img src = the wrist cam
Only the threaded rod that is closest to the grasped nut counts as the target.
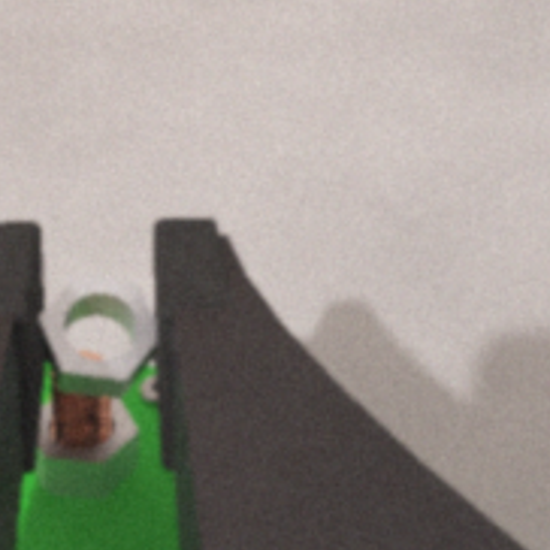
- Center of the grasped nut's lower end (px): (96, 348)
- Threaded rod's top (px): (79, 369)
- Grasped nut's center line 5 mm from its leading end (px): (100, 326)
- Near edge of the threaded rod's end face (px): (80, 389)
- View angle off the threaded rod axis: 50°
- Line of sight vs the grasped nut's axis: 24°
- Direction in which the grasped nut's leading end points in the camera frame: [-0.10, 0.49, 0.87]
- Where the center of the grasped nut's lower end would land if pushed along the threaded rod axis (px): (97, 369)
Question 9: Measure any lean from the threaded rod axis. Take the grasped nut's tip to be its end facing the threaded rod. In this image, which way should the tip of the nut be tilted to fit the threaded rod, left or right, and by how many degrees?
Right, 4 degrees
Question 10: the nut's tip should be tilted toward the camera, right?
yes
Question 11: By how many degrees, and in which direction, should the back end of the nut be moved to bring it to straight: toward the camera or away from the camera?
28°, away from the camera
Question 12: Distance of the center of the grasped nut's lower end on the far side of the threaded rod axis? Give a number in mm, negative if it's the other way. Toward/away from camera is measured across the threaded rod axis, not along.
0
